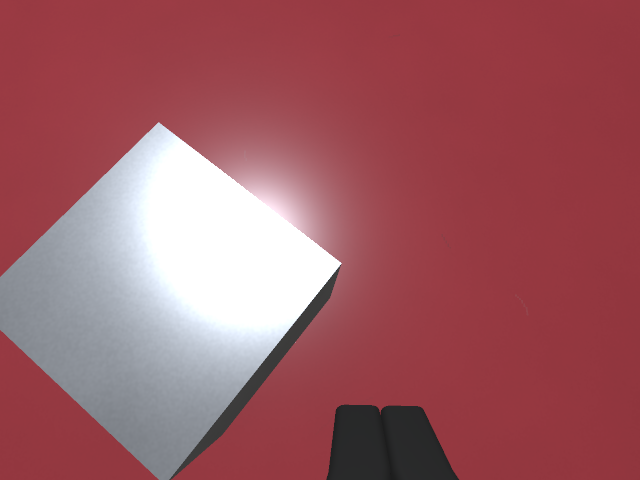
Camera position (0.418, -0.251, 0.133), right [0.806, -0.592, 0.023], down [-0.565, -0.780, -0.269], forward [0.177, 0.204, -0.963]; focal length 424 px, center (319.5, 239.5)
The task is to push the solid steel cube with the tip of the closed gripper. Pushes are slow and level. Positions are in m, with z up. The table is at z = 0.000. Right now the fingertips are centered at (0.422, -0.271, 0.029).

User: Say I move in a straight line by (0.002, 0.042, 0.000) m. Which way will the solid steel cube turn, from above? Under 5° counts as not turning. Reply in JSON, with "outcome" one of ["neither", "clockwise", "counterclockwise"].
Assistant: {"outcome": "counterclockwise"}
